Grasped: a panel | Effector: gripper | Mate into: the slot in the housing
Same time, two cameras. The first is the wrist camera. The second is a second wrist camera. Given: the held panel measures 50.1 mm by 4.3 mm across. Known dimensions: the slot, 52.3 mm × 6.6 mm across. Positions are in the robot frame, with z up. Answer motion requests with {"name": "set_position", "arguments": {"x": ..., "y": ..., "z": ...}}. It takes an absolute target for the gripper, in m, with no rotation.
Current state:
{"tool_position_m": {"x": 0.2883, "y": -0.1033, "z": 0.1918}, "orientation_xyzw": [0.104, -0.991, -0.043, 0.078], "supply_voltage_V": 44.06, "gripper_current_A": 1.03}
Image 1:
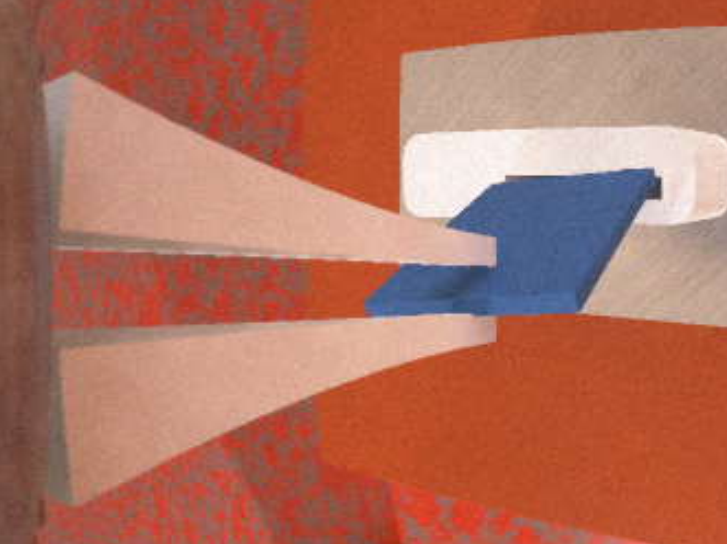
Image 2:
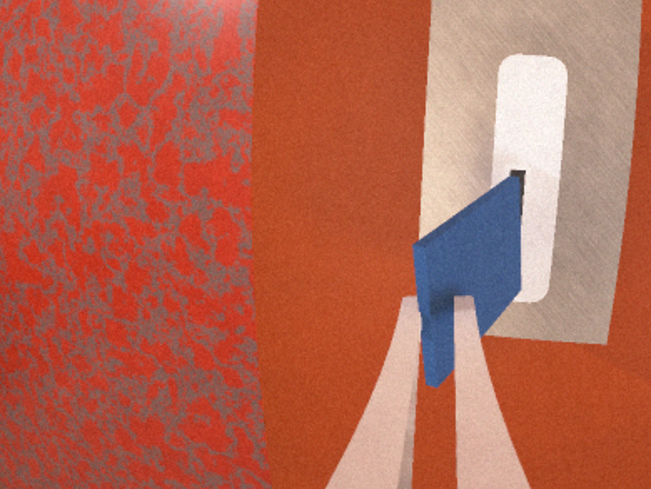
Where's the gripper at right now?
{"x": 0.2883, "y": -0.1033, "z": 0.1918}

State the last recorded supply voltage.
44.06 V
